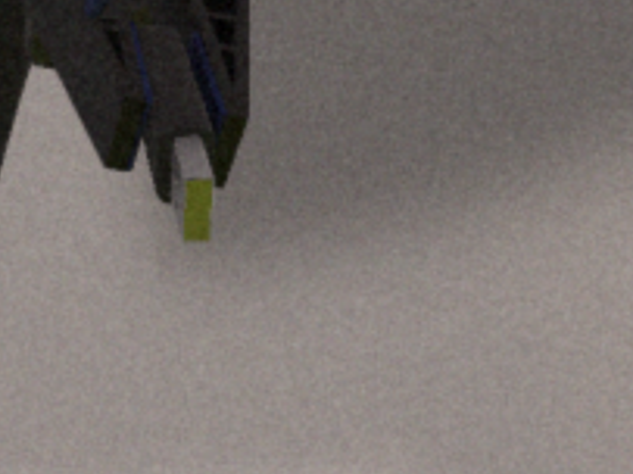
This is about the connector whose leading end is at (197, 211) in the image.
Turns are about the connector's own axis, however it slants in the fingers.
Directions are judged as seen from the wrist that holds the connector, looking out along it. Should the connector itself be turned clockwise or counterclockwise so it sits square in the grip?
counterclockwise
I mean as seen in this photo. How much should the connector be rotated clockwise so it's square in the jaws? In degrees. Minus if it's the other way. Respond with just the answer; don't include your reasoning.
14
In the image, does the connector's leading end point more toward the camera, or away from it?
toward
